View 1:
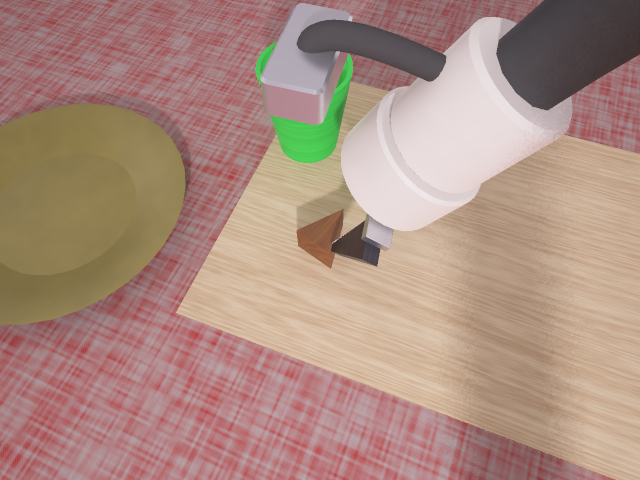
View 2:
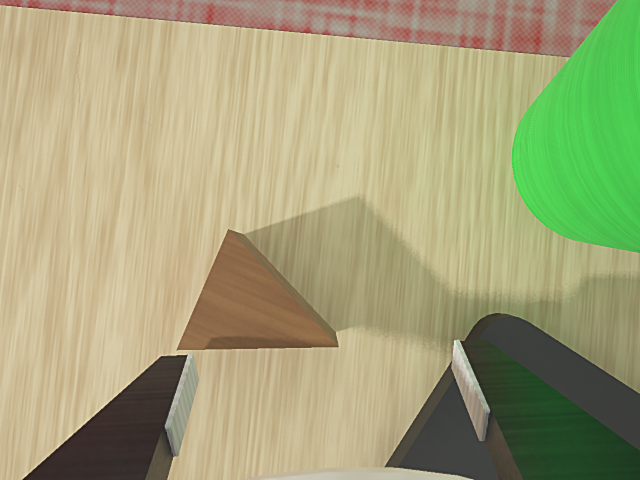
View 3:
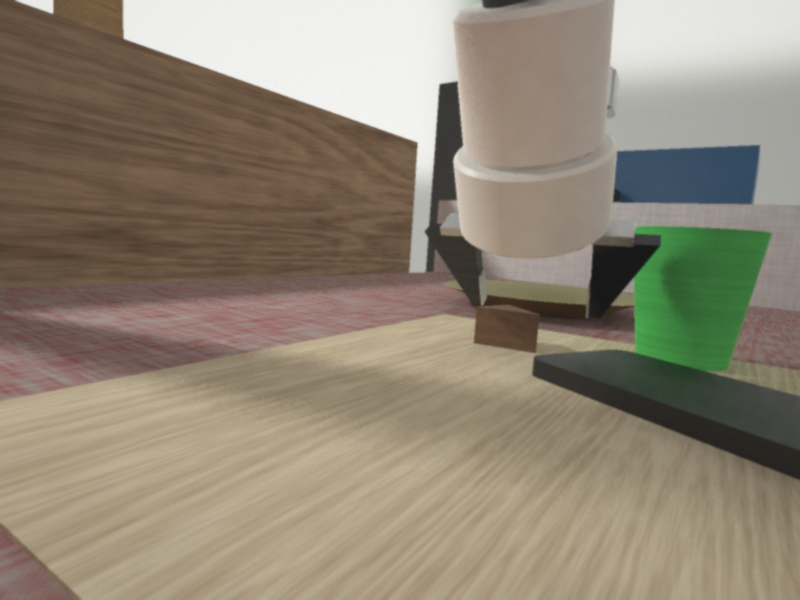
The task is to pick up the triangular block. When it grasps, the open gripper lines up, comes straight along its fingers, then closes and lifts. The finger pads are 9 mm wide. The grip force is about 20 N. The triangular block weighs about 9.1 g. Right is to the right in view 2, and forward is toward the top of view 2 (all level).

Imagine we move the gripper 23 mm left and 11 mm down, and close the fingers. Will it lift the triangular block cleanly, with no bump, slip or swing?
Yes.

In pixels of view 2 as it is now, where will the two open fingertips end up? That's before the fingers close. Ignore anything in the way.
(119, 356) and (354, 344)

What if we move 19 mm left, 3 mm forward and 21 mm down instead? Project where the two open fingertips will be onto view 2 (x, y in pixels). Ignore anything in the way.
(147, 338) and (364, 327)

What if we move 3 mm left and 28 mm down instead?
(209, 345) and (415, 335)

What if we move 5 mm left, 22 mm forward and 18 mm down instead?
(194, 271) and (414, 260)
